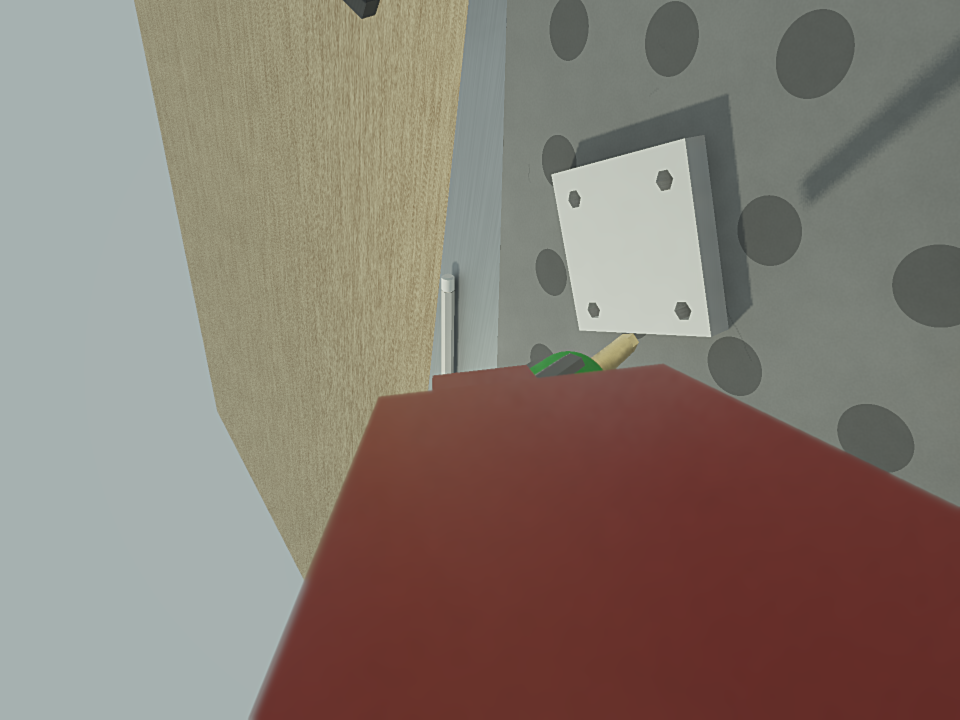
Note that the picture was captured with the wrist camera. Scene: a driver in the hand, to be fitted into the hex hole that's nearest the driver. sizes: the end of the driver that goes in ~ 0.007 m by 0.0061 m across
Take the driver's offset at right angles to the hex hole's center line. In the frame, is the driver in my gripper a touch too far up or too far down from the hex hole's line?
down
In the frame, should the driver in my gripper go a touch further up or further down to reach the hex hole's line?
up
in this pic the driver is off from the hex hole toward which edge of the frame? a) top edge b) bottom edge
b
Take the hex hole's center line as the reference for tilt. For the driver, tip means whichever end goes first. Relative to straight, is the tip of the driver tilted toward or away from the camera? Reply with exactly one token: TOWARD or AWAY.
AWAY
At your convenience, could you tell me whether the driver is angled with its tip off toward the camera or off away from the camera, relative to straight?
Away
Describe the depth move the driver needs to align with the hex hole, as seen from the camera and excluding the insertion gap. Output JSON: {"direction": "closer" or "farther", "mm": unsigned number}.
{"direction": "closer", "mm": 1}
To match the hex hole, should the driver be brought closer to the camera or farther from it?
Closer
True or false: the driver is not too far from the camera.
False
